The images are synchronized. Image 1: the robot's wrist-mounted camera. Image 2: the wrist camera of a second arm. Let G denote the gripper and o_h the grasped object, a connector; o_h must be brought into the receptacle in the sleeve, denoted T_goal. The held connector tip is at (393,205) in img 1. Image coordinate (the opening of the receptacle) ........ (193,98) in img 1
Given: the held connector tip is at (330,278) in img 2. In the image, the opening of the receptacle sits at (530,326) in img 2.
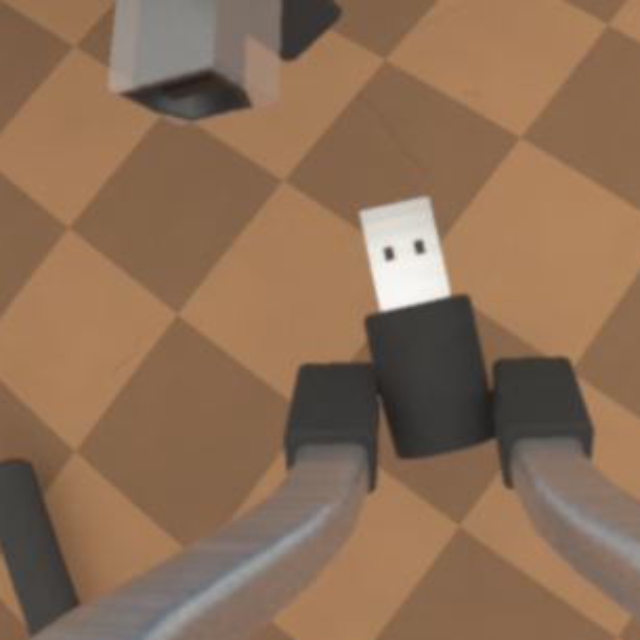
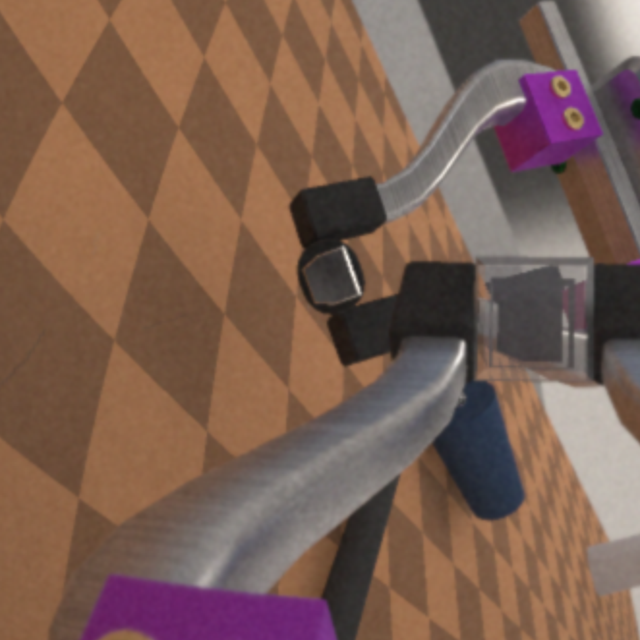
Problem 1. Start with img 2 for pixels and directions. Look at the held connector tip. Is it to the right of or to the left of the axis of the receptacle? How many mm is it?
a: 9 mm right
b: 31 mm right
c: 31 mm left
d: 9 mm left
c

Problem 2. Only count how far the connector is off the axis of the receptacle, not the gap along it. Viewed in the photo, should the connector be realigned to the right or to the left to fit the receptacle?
Right

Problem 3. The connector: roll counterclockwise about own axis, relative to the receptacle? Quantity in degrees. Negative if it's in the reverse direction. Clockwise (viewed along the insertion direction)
-21

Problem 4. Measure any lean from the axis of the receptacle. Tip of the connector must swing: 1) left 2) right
1

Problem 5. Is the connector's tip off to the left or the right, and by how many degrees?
The right, 13°

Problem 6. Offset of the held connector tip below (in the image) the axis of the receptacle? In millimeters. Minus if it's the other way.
-7

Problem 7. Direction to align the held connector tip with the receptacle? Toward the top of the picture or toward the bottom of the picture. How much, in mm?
7 mm down

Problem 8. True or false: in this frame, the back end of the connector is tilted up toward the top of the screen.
True
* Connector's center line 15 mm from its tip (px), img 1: (421,329)
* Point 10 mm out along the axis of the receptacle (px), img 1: (189,201)
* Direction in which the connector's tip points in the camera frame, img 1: [-0.22, -0.97, -0.05]
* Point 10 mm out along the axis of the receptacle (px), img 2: (528,329)
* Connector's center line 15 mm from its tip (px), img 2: (330,276)
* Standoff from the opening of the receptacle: 4 mm
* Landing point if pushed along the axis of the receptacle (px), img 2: (324,275)
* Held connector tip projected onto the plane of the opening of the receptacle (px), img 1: (393,174)

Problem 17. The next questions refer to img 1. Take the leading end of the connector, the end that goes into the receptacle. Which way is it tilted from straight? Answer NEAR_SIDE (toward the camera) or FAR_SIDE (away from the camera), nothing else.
NEAR_SIDE

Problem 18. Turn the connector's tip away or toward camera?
away
